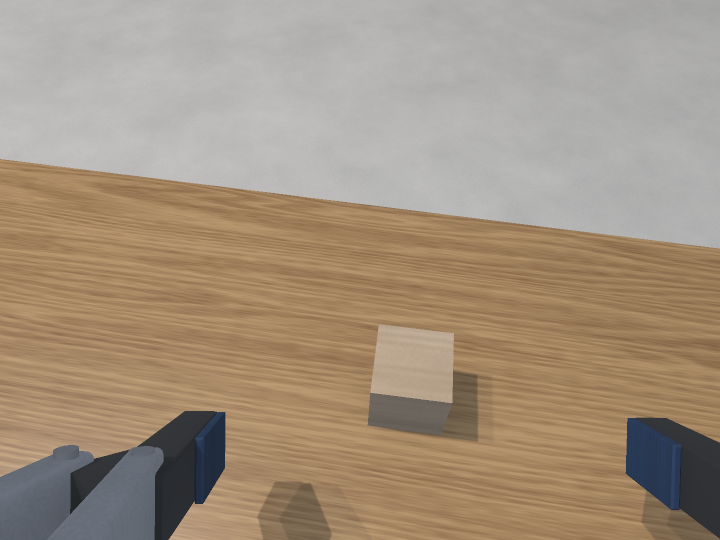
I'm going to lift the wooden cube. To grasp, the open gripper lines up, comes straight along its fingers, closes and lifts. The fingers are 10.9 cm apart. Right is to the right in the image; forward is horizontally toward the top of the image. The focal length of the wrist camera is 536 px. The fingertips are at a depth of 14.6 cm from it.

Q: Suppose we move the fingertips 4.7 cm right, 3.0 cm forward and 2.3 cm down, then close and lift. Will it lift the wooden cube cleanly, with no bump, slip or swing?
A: No
